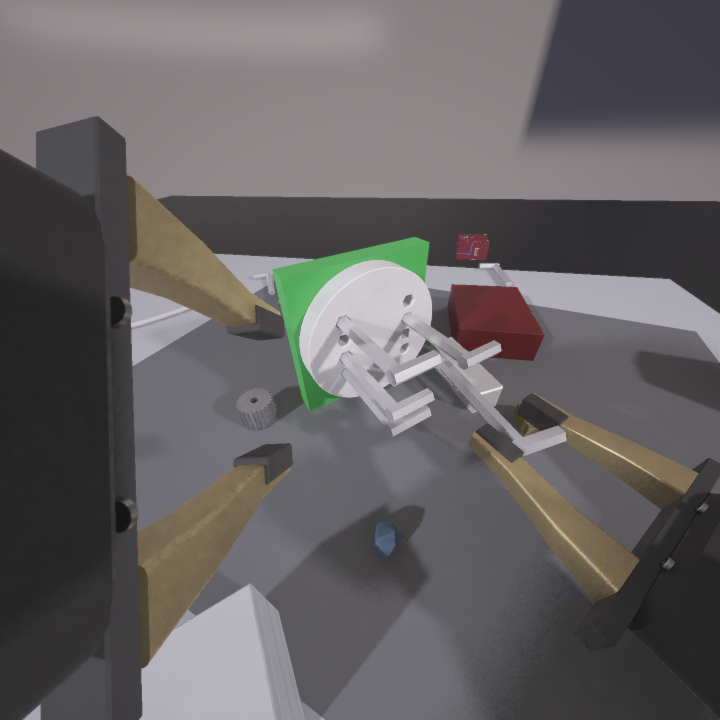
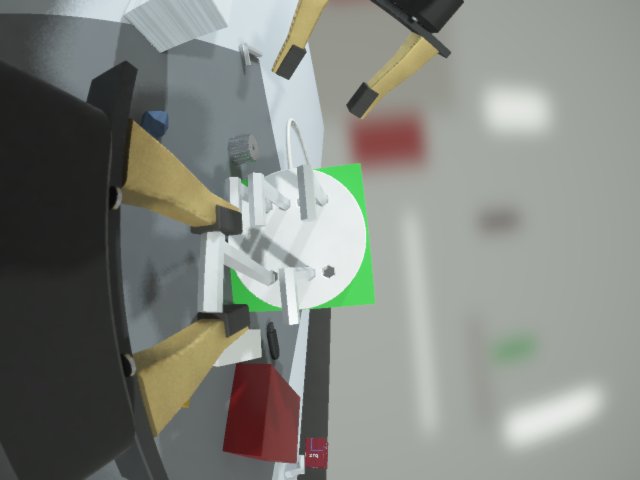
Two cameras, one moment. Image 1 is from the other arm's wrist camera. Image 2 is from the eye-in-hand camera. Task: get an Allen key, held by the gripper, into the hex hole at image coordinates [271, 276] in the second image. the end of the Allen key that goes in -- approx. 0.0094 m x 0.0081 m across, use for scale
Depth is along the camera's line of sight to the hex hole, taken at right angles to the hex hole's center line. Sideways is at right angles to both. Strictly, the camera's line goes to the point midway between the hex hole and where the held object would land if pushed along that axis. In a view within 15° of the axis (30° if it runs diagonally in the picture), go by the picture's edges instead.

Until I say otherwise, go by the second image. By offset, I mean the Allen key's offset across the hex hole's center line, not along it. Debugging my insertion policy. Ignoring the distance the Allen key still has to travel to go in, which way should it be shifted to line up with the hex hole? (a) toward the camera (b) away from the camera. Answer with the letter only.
b
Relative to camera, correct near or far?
Far
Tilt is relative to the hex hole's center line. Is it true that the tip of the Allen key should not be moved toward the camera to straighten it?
No
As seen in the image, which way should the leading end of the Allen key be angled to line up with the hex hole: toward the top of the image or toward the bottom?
top
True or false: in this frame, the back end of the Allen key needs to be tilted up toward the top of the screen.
False
